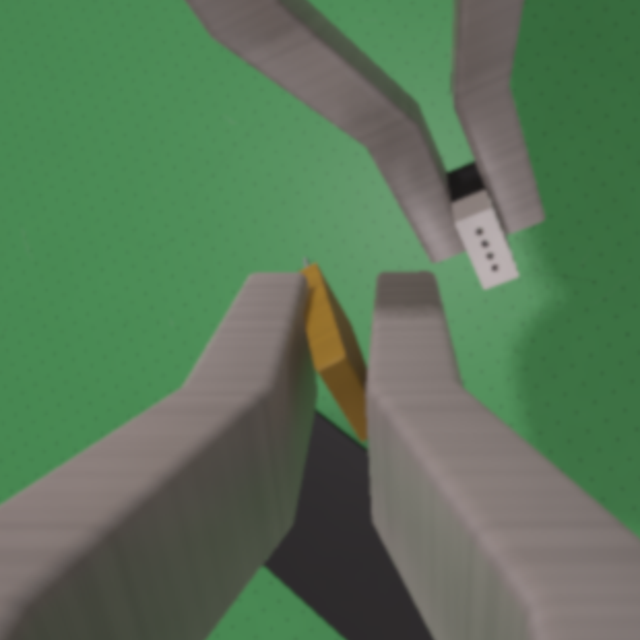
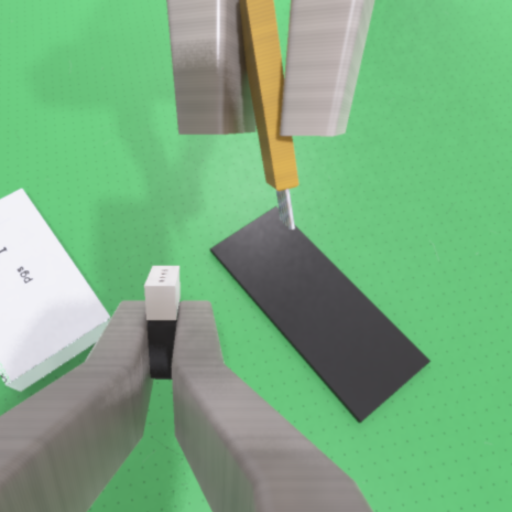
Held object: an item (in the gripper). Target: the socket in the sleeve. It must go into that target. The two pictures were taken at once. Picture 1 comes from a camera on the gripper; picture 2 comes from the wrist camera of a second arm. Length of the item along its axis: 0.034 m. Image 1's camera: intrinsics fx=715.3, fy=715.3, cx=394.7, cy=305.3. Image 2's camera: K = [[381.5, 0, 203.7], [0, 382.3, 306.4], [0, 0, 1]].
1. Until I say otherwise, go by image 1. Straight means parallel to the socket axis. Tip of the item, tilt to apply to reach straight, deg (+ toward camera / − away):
6°
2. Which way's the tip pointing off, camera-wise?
Away from the camera.
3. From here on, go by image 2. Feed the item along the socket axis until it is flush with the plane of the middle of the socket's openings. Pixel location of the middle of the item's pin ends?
[281, 296]
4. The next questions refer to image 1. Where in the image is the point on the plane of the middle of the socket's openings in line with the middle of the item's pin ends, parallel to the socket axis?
[325, 239]
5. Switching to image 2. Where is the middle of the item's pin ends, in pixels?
[287, 224]
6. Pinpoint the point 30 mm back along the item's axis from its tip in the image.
[256, 27]
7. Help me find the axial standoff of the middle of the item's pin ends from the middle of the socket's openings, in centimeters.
1.4 cm
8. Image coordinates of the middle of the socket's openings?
[163, 275]
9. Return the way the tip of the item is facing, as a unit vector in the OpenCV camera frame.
[0.24, 0.89, 0.40]
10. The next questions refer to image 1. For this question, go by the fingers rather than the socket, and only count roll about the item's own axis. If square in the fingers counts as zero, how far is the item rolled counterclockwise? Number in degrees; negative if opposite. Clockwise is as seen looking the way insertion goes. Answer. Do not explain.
24
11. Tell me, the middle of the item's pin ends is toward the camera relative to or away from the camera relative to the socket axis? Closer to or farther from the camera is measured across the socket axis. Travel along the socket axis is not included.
toward
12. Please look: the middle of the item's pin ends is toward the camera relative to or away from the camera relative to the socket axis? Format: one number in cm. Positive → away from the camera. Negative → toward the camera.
-0.3
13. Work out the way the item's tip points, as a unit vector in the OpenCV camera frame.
[-0.21, -0.41, 0.89]
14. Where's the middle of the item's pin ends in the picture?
[317, 280]
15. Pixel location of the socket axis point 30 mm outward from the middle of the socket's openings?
[512, 353]
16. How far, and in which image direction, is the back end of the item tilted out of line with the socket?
12° to the right
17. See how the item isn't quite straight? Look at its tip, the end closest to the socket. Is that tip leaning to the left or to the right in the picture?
Left
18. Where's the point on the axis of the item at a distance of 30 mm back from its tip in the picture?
[347, 380]
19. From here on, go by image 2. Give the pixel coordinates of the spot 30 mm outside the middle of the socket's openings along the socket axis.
[156, 128]
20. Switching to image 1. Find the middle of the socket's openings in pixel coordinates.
[487, 250]
